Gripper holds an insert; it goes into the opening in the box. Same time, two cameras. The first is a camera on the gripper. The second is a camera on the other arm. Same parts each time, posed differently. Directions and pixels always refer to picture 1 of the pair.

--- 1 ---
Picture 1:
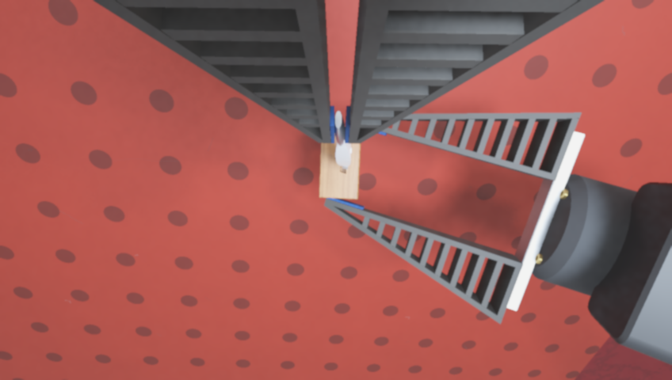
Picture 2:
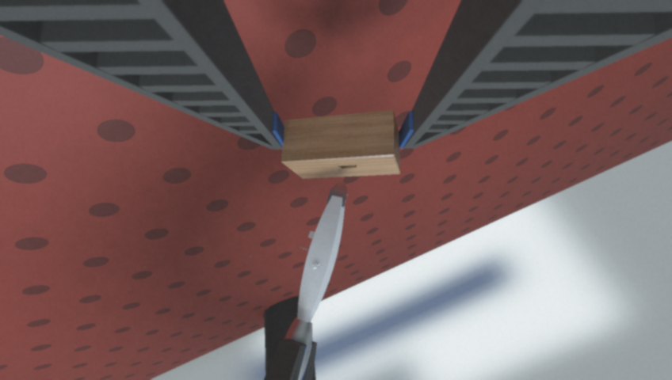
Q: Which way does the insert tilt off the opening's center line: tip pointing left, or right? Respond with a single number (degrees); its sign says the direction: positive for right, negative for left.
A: -1

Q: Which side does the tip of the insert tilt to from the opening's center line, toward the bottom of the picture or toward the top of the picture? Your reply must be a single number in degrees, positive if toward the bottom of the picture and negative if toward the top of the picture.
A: +14

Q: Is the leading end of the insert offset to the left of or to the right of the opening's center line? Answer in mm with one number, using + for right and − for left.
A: +1.6

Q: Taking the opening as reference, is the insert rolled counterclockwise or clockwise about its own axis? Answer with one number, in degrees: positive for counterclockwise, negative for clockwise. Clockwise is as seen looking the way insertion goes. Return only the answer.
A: +2

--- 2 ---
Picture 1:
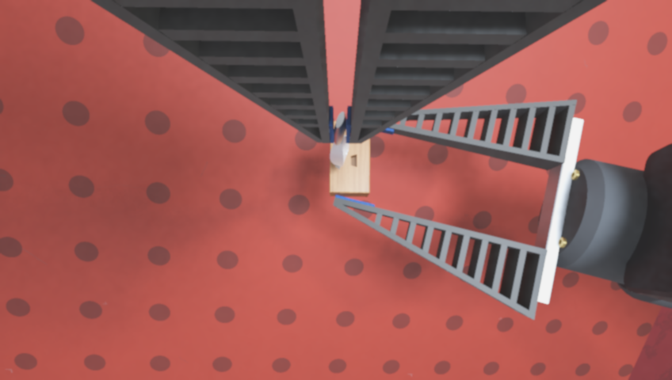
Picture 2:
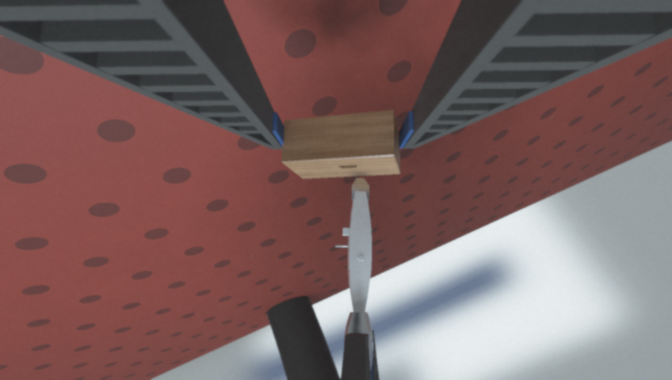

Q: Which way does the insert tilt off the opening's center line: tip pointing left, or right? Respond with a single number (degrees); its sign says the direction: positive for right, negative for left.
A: 0

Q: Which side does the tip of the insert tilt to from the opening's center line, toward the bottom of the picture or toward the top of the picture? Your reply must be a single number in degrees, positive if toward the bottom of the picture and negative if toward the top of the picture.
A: 0

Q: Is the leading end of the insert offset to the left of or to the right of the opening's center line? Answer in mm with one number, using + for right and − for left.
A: -7.6

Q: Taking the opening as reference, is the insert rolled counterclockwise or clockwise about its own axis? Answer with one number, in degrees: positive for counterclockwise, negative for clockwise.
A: -18

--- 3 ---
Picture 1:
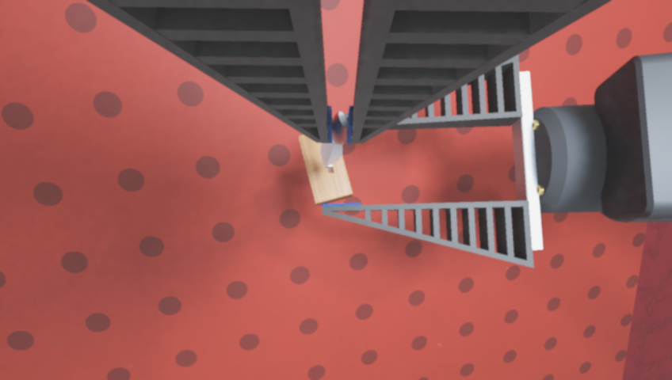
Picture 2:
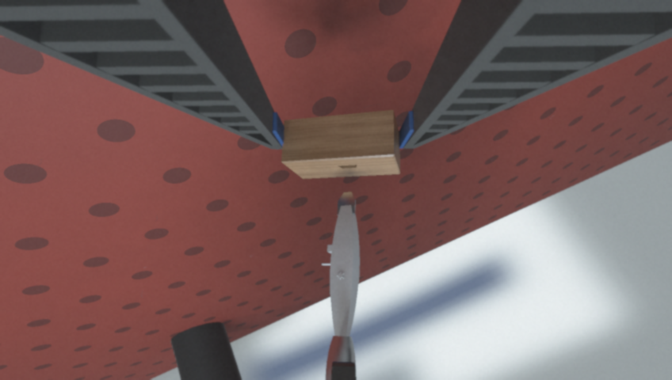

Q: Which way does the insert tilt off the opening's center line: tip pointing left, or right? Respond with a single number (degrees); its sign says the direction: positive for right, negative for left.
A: -7

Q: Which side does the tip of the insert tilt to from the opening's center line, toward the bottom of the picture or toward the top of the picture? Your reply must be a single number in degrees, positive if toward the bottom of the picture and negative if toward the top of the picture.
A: +1

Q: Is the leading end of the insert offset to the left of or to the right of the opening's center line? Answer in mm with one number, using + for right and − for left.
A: -1.8

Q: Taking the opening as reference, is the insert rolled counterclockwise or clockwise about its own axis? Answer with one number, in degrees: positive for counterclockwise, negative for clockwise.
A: +8
